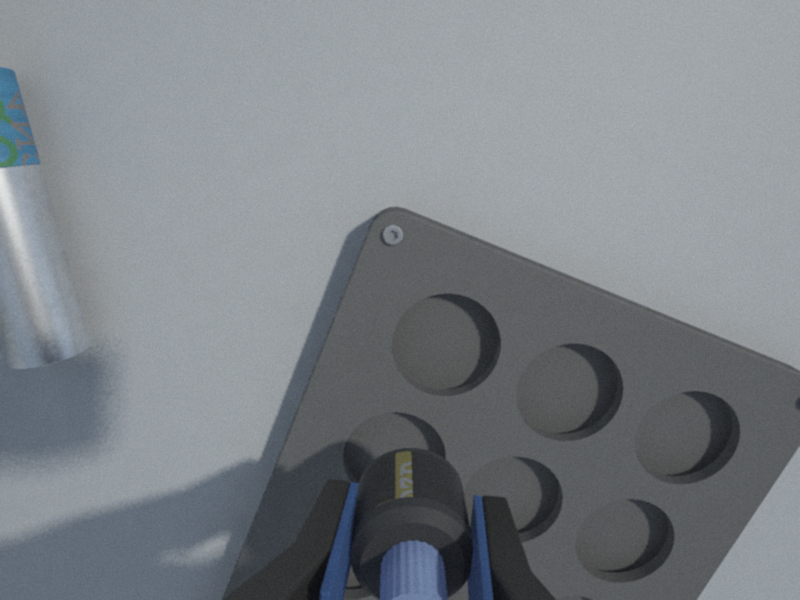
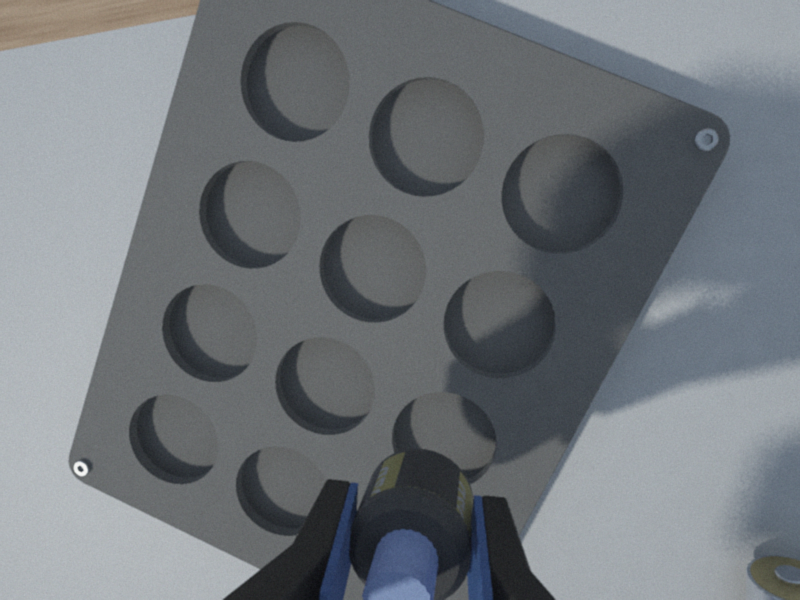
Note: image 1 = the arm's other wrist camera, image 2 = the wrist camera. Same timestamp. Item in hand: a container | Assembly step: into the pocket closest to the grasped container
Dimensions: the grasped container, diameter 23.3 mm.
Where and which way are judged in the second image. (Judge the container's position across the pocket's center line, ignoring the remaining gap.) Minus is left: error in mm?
-2.8 mm
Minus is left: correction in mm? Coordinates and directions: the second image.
2.8 mm
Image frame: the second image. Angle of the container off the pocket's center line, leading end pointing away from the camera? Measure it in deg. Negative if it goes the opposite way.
1.5
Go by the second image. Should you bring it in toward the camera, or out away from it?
In toward the camera
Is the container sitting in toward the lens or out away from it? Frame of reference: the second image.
out
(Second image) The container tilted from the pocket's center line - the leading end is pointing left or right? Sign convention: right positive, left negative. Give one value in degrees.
-0.1
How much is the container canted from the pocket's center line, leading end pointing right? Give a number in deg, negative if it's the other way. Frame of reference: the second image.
-0.1
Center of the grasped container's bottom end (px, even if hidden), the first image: [410, 488]
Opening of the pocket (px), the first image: [394, 458]
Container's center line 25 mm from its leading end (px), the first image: [412, 573]
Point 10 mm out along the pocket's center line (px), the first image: [394, 481]
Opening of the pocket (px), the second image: [443, 441]
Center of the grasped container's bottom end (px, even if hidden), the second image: [420, 493]
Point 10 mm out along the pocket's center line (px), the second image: [440, 460]
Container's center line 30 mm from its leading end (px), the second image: [401, 581]
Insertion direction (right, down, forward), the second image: [0.16, -0.20, 0.97]
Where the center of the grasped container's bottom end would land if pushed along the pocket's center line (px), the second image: [429, 454]
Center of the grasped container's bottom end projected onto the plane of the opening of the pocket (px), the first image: [408, 445]
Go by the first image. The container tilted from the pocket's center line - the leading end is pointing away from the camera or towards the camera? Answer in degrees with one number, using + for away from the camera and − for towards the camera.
-1.4
